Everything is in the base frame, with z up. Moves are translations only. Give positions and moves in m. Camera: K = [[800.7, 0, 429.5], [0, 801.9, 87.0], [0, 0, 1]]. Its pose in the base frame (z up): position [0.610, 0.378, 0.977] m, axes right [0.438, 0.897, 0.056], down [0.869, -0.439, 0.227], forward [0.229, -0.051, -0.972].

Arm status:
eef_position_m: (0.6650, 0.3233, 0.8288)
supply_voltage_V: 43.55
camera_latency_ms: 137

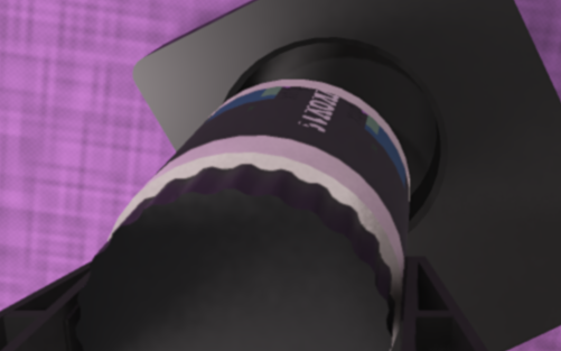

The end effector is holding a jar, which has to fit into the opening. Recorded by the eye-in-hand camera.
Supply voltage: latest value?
43.55 V

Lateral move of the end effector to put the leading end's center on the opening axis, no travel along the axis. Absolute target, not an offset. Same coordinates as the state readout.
(0.6686, 0.3283, 0.8288)
